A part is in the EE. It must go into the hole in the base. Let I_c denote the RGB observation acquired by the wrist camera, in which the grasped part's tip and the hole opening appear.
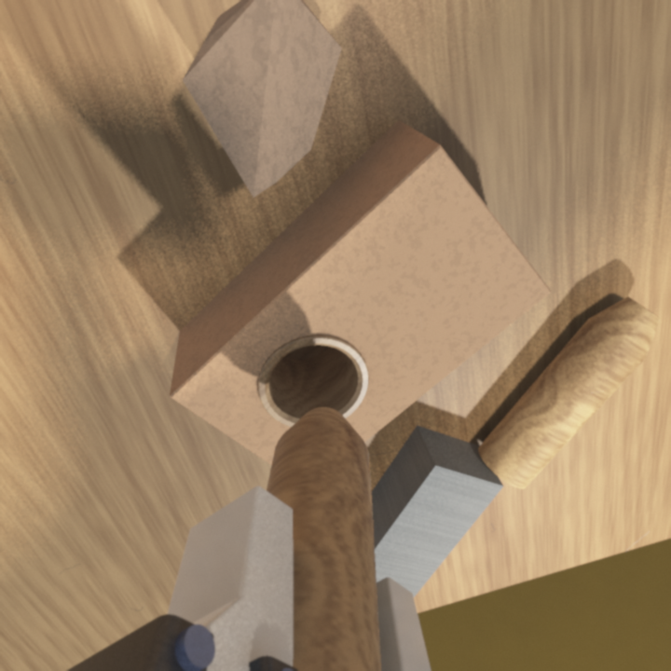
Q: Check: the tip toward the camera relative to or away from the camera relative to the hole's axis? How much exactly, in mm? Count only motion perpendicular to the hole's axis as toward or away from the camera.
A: 5.8 mm away

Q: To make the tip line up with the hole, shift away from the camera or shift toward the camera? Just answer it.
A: toward

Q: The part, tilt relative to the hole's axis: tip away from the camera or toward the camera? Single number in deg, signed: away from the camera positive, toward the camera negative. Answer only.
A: 7.7

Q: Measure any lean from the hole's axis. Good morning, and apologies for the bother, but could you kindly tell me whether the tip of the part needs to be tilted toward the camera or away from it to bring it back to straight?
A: Toward

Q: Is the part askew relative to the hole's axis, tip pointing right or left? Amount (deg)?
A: 9.5° right

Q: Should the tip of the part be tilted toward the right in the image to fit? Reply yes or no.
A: no

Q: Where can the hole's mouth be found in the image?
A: (314, 386)

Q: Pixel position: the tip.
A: (323, 428)

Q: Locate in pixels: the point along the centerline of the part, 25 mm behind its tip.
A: (319, 485)

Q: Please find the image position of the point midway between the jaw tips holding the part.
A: (310, 564)

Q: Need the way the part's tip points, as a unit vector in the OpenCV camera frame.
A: [0.02, -0.41, 0.91]

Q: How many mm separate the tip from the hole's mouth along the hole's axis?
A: 12.7 mm

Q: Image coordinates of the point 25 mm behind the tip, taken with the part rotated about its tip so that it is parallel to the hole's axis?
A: (338, 492)

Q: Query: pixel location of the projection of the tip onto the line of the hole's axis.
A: (320, 412)

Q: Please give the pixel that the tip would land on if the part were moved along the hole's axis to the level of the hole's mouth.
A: (317, 401)
